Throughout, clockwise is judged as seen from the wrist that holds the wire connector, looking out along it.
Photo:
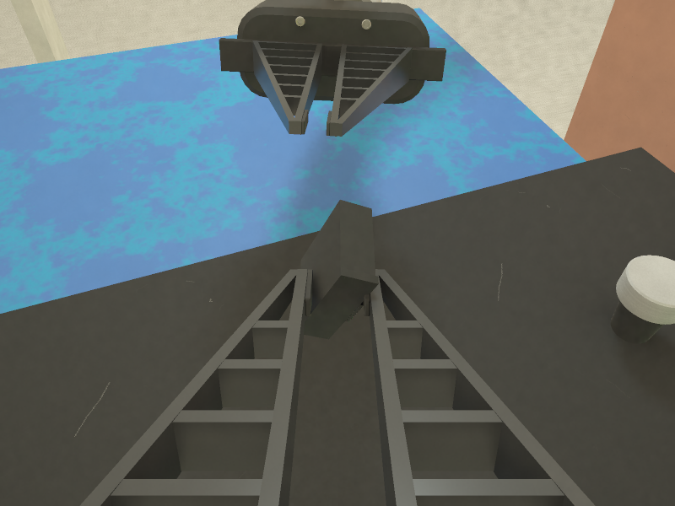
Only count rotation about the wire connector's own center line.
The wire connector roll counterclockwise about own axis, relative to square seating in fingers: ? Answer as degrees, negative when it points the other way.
-23.3
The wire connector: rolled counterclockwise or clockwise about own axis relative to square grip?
clockwise
